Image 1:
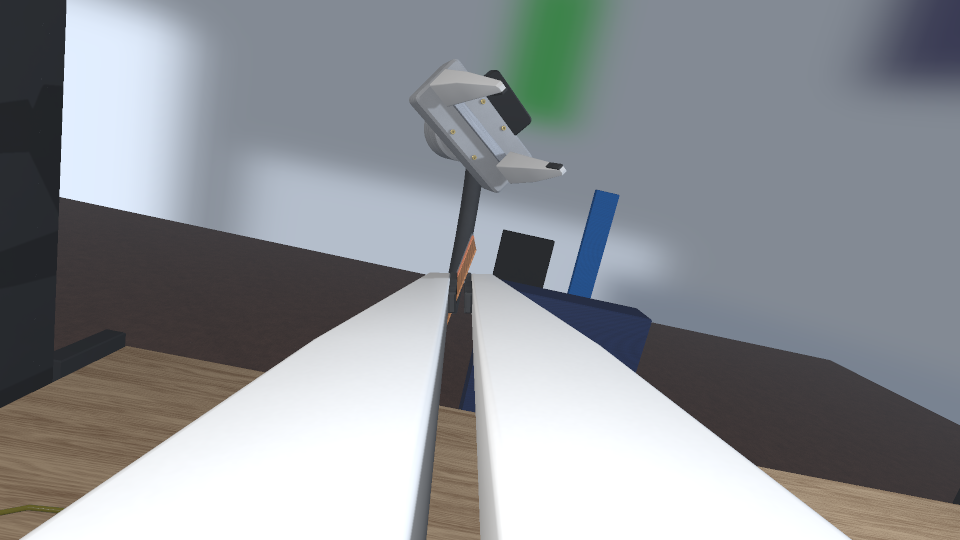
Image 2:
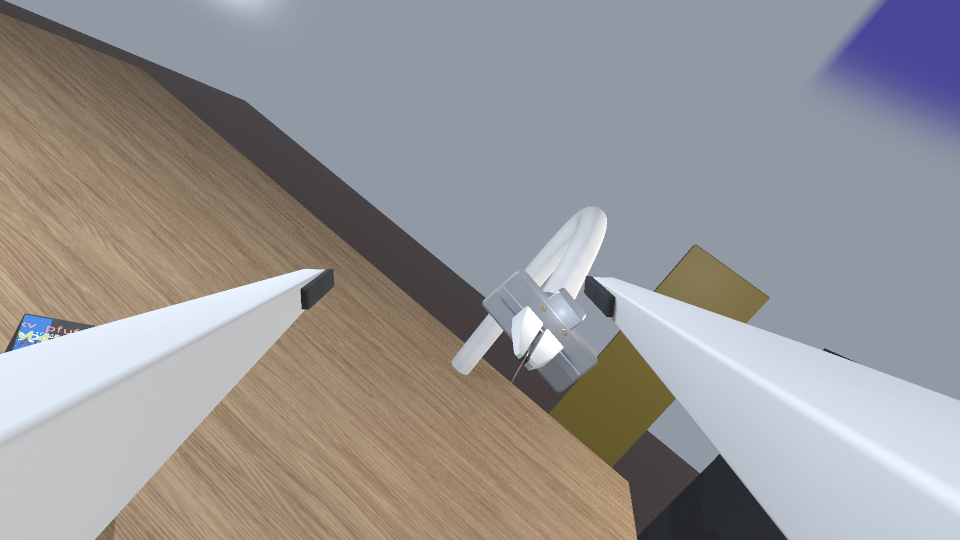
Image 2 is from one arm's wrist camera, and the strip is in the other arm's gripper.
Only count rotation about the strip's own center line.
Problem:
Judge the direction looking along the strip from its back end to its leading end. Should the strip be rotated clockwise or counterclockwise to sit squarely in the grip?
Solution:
counterclockwise
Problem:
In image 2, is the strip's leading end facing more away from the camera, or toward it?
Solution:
toward
